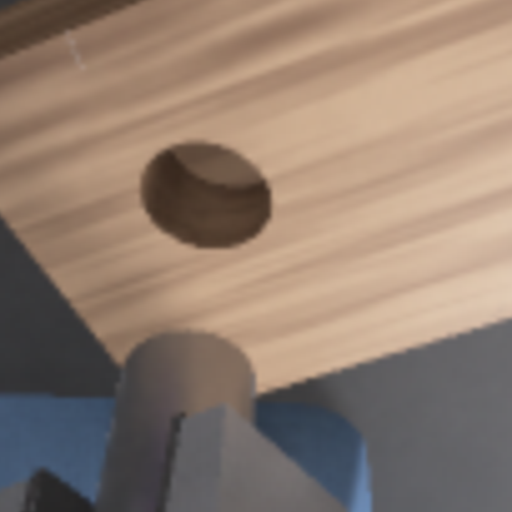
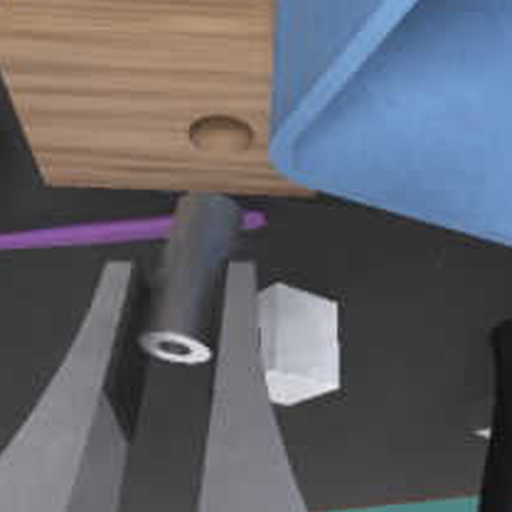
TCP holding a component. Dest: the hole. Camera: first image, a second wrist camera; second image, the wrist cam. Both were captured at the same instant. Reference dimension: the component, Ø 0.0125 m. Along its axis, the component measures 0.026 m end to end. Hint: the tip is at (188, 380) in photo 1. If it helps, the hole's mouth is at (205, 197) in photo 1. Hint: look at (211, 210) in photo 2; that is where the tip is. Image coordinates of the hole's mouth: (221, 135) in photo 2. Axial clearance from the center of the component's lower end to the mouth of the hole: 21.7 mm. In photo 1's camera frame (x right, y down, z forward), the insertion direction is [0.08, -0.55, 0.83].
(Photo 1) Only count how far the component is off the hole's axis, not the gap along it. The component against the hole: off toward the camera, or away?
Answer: away
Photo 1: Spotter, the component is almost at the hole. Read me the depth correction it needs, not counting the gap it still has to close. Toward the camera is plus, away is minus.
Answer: +4.3 mm
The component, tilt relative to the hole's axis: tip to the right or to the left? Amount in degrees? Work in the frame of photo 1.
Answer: left, 6 degrees
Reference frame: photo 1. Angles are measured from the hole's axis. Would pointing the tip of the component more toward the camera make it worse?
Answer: No
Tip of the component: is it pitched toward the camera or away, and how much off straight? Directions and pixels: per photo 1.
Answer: Away, 5°
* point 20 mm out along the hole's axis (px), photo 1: (160, 324)
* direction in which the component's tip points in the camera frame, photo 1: [-0.05, -0.52, 0.85]
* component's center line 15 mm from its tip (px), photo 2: (191, 285)
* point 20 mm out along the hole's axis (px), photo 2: (212, 218)
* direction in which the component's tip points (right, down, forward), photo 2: [0.14, -0.75, 0.65]
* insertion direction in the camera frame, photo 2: [0.00, -0.78, 0.63]
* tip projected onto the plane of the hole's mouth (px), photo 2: (221, 118)
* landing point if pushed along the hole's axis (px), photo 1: (233, 238)
